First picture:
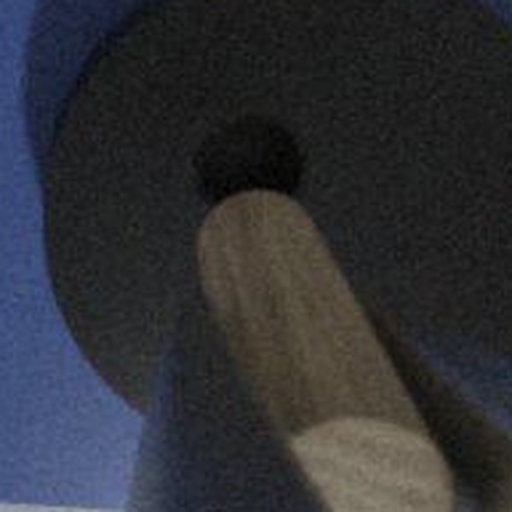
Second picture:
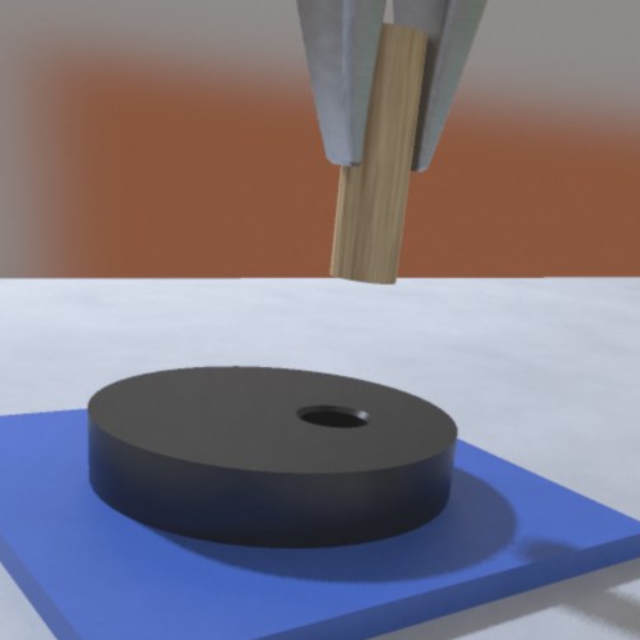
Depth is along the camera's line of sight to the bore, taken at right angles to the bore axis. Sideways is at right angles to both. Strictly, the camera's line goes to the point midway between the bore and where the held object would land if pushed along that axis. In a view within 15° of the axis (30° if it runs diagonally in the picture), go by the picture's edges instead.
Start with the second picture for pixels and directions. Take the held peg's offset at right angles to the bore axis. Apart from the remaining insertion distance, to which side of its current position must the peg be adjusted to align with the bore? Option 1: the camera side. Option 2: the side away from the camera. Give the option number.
1

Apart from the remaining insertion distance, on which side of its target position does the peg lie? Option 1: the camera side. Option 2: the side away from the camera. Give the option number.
2

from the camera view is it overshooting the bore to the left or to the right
to the right

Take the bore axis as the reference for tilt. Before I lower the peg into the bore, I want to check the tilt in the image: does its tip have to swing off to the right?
Yes
